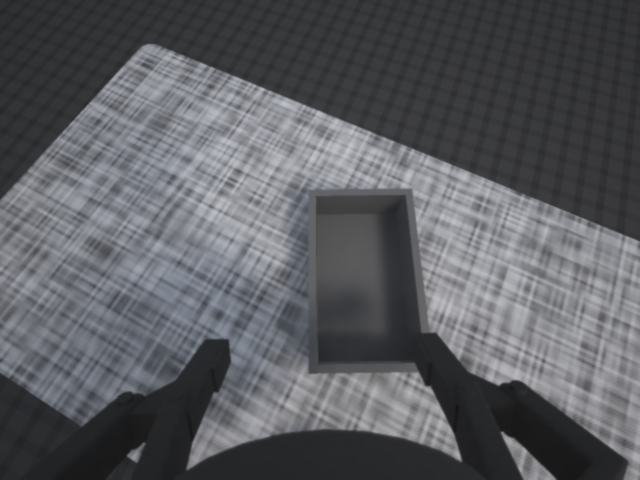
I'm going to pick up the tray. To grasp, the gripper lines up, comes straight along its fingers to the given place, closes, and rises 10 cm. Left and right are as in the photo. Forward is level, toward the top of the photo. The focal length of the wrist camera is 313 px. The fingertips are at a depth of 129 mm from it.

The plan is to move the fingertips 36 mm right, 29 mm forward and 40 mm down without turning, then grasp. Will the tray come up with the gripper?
No
